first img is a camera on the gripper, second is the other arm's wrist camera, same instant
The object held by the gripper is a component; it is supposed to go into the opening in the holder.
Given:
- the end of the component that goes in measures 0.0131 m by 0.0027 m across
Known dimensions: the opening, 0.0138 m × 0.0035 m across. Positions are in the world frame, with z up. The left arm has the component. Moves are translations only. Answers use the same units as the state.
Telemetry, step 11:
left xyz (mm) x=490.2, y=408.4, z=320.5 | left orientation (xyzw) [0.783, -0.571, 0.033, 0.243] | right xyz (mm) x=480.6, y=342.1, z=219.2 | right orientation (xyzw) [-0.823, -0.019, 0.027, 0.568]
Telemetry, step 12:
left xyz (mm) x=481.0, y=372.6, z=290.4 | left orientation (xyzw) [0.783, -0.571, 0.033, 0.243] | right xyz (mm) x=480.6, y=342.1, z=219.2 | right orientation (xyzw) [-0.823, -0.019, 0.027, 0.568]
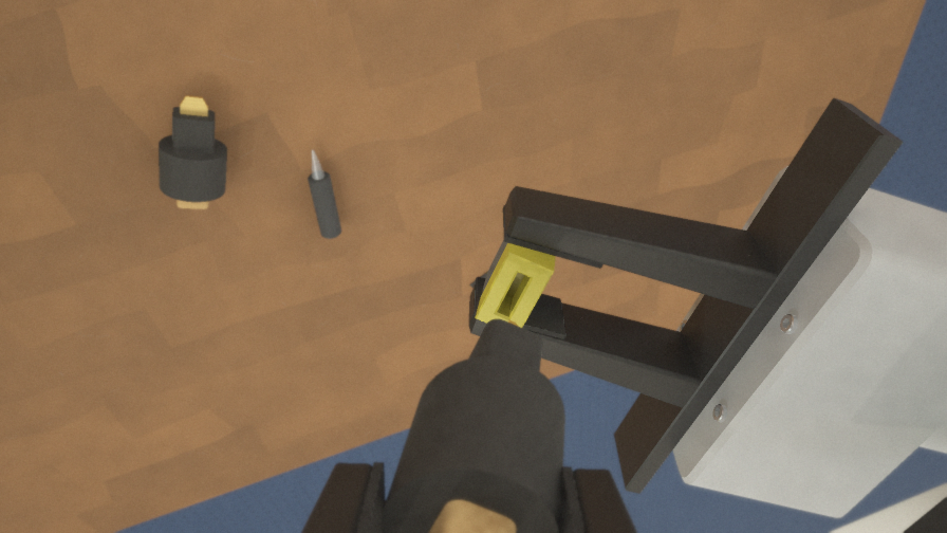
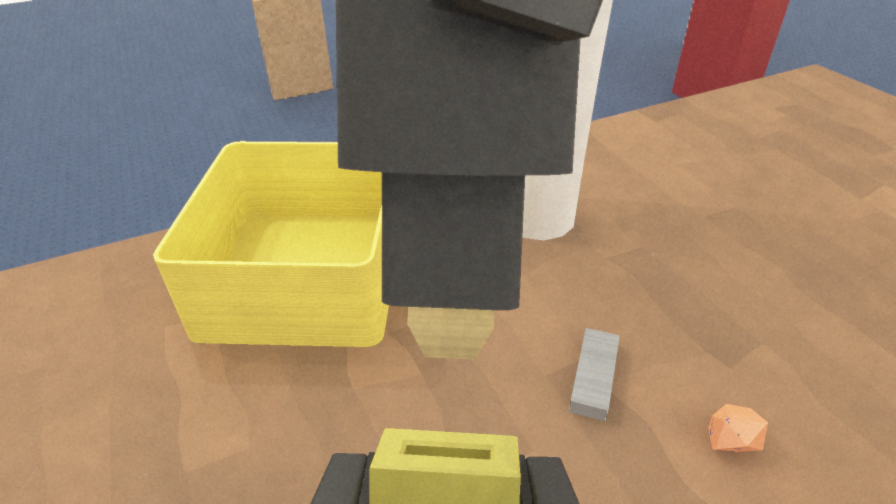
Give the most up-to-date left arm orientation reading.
[0.783, -0.571, 0.033, 0.243]
